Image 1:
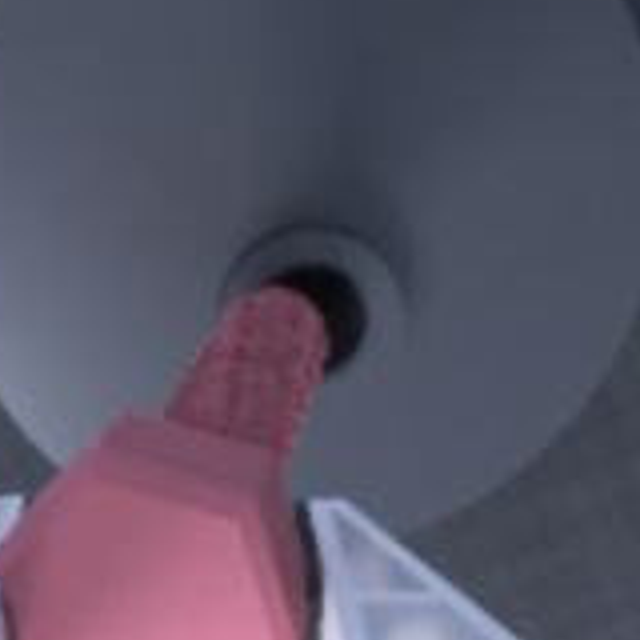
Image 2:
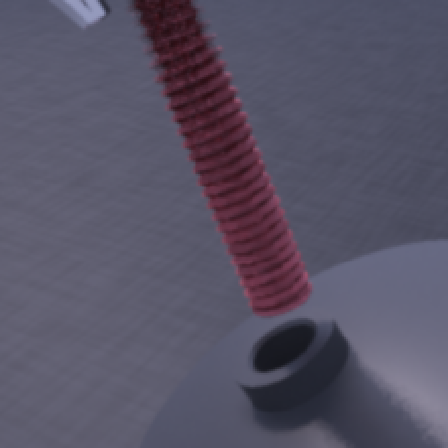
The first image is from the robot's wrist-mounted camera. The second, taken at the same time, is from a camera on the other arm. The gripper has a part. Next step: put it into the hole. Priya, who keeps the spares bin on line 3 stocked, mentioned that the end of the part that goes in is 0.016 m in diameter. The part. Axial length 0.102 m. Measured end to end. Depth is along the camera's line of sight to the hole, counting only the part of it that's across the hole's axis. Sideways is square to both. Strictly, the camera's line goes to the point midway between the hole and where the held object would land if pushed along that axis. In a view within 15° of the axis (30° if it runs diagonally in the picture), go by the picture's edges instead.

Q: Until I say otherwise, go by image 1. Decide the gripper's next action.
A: Swing the part's tail end 10° to the right, pivoting on its tip. Move the part 6.2 mm to the right. Then slide it straight in.
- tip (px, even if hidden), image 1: (273, 339)
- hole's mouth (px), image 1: (311, 323)
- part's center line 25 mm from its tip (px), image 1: (251, 383)
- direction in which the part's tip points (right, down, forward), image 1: [0.20, -0.37, 0.91]
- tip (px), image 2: (283, 300)
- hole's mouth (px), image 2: (282, 344)
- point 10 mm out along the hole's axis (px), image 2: (261, 313)
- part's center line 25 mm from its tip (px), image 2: (245, 207)
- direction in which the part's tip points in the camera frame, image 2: [0.29, 0.87, 0.40]
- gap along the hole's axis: 9.1 mm
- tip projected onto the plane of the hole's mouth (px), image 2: (300, 328)
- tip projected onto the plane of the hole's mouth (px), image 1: (270, 325)
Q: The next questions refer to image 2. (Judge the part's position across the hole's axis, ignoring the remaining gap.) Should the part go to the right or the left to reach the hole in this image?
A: The left
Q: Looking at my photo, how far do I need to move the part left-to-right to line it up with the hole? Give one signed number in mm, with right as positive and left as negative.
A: -6.0 mm
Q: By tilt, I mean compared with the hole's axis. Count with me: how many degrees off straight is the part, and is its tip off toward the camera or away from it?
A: 2 degrees, toward the camera.
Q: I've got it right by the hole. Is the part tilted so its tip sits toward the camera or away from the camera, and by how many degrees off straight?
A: Tip toward the camera, 2°
